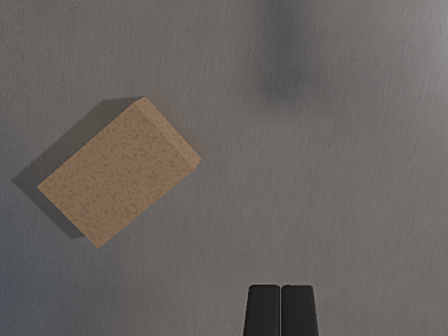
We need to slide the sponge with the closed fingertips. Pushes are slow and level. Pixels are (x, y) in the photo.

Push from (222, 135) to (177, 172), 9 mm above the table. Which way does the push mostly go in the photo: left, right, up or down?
left

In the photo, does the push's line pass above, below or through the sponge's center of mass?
Below it

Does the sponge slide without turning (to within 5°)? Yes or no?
No
